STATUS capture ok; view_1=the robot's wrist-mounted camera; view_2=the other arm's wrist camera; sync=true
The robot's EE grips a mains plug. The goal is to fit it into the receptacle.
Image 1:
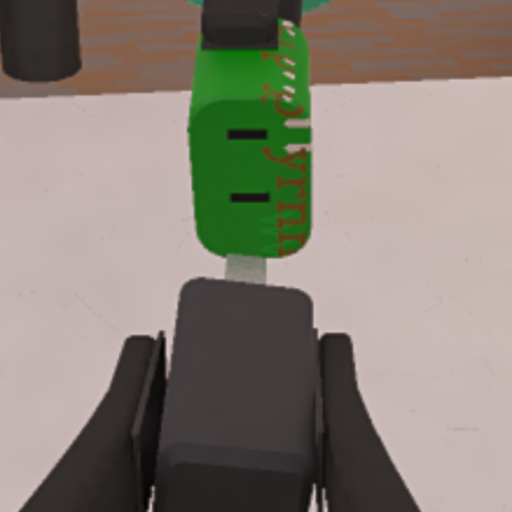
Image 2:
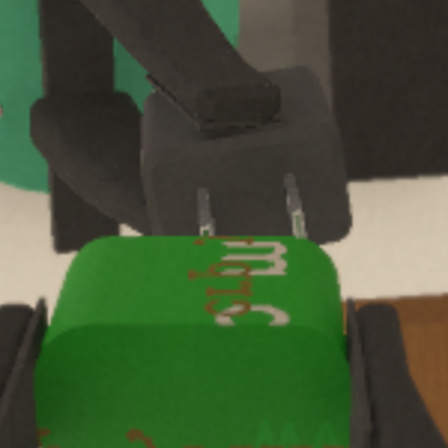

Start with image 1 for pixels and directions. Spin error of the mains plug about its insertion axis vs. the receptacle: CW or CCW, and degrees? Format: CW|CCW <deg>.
CW 9

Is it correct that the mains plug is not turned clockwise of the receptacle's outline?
No

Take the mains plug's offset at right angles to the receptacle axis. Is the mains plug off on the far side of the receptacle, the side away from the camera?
Yes

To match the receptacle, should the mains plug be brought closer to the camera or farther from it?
Closer

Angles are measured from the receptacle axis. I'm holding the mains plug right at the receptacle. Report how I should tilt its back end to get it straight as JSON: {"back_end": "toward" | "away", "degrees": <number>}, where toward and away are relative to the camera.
{"back_end": "away", "degrees": 4}

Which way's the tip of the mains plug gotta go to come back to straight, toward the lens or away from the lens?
Toward

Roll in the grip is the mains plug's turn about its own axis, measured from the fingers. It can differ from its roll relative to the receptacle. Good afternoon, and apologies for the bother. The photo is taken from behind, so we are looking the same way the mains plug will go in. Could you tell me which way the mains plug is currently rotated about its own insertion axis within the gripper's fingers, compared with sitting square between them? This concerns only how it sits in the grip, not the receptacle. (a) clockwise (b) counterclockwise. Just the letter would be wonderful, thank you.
a

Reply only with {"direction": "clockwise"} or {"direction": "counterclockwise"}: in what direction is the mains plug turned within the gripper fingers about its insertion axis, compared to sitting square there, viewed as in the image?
{"direction": "clockwise"}

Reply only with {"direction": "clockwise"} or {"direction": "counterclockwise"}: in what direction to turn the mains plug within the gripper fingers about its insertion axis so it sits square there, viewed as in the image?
{"direction": "counterclockwise"}
